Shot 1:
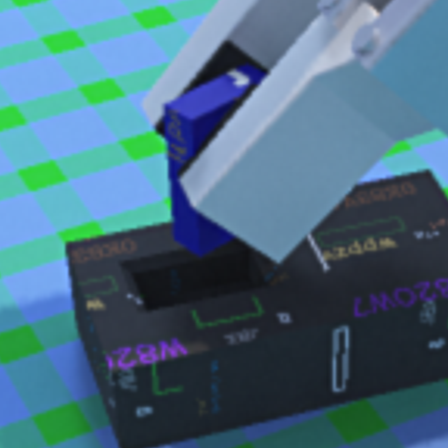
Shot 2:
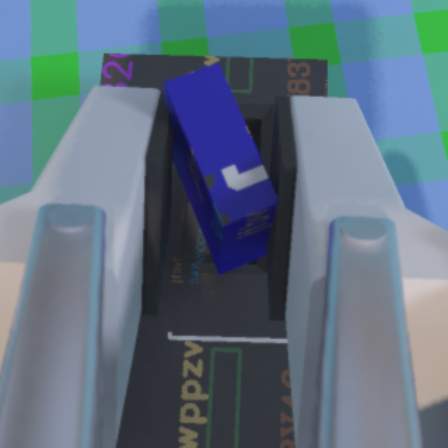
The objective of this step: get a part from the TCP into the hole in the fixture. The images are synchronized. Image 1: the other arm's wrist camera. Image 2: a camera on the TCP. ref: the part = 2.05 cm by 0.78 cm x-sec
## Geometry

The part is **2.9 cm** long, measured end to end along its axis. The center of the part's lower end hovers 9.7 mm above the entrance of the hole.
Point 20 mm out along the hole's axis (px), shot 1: (194, 188)
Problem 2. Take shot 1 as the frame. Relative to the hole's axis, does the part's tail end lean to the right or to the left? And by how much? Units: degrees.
Left, 1 degree
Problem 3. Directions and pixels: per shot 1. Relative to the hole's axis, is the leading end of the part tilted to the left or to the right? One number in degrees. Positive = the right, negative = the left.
1
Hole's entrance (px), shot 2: (222, 184)
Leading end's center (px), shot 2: (217, 203)
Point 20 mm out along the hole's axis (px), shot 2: (217, 144)
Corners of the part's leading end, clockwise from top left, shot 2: (170, 153), (215, 135), (266, 255), (219, 275)
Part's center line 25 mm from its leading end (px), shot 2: (219, 150)
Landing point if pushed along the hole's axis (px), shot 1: (228, 266)
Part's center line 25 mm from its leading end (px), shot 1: (221, 110)
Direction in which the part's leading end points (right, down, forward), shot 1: [0.02, 0.69, 0.72]
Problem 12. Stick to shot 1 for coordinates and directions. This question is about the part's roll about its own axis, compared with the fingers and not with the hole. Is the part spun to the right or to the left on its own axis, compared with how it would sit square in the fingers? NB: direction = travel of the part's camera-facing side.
Right
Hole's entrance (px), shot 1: (199, 272)
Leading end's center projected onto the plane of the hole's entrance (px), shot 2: (219, 219)
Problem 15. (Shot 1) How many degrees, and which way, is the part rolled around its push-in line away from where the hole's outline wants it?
25° counterclockwise.
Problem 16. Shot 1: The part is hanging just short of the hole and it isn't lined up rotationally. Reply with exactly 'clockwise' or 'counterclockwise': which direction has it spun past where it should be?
counterclockwise
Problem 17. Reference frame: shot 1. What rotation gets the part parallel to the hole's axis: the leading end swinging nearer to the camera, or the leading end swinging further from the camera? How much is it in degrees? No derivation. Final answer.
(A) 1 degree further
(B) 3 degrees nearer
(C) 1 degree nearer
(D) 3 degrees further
D
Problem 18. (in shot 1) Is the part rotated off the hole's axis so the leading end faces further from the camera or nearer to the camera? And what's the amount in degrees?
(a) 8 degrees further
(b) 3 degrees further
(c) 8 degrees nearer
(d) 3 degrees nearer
d
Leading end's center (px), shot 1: (226, 227)
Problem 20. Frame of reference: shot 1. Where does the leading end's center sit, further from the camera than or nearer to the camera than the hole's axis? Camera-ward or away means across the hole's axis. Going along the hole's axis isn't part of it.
Further
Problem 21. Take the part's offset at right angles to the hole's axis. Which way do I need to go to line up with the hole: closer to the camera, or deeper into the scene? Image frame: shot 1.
Closer to the camera.
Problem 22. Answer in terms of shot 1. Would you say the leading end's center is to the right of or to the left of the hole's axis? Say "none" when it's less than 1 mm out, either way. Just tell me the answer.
Right
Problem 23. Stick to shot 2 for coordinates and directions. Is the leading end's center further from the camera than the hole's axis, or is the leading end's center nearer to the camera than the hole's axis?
Nearer
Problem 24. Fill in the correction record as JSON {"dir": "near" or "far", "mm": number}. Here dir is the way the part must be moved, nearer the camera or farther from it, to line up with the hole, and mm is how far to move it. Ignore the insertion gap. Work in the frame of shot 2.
{"dir": "far", "mm": 5.8}
